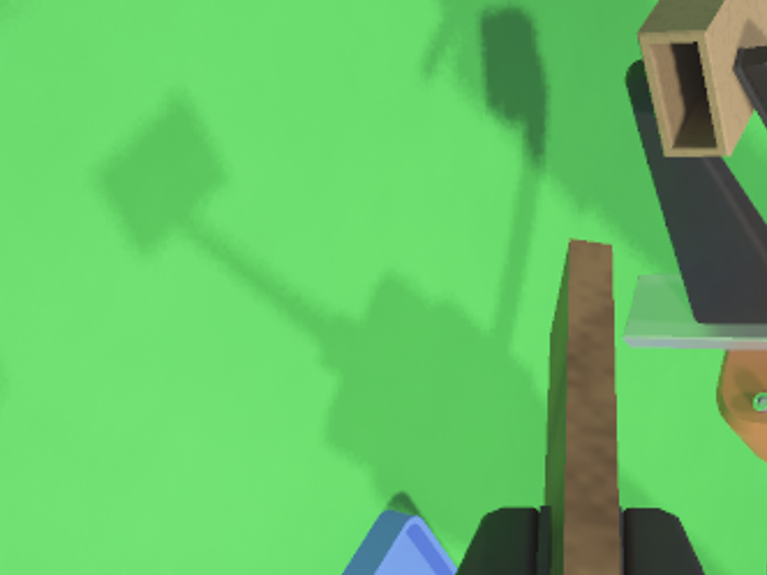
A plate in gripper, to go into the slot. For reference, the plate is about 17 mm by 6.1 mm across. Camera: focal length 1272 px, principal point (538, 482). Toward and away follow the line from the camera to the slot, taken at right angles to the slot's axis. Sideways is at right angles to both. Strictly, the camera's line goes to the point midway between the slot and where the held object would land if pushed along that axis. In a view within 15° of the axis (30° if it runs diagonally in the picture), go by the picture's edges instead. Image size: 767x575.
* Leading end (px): (580, 290)
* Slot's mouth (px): (683, 97)
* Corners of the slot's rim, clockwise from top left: (648, 44), (697, 41), (717, 148), (671, 148)
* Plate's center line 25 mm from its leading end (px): (579, 403)
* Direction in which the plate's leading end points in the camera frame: [0.03, -0.70, 0.72]
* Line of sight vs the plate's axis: 35.6°
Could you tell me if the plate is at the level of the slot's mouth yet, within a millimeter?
No
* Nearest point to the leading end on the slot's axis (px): (576, 278)
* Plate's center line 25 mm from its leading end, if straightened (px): (511, 408)
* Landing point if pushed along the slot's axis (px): (686, 108)
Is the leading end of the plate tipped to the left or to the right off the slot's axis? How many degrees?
16.9° left
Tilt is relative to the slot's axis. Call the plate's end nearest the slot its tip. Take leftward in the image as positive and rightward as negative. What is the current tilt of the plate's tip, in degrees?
16.9°
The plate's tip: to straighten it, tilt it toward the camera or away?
Toward, by 14.2°.
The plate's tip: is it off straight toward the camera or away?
Away, by 14.2°.
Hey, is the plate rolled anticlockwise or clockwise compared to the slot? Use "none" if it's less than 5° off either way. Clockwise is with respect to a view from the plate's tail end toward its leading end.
Clockwise
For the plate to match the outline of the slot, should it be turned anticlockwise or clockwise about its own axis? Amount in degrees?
23.7° anticlockwise
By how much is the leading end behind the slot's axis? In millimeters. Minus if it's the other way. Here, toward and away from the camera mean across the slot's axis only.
1.6
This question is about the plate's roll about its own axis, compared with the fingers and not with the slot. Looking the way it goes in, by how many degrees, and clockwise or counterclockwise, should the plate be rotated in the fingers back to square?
It should be rotated 9.9° counterclockwise back to square.
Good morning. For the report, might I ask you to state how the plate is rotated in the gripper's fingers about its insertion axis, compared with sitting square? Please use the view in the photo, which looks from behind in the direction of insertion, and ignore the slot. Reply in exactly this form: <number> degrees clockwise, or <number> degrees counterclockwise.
9.9 degrees clockwise
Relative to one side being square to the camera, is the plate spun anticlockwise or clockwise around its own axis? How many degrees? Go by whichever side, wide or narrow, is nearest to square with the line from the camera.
9.8° clockwise
